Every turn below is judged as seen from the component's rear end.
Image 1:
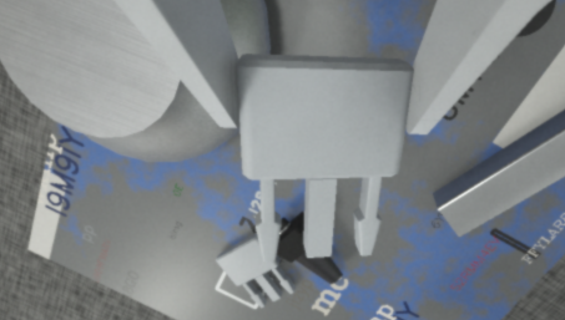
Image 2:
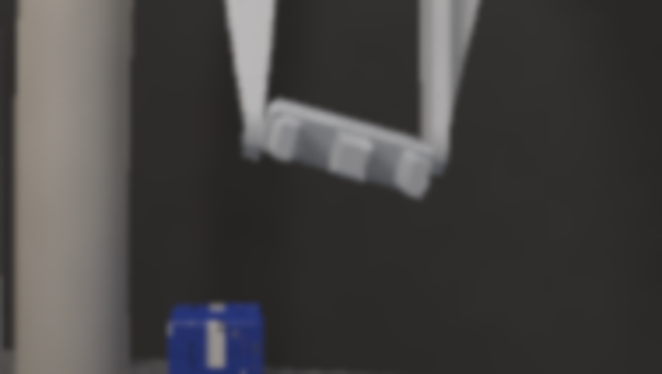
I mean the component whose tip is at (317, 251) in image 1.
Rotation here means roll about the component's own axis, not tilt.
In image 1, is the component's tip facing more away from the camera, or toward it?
away

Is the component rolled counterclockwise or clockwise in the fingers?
counterclockwise
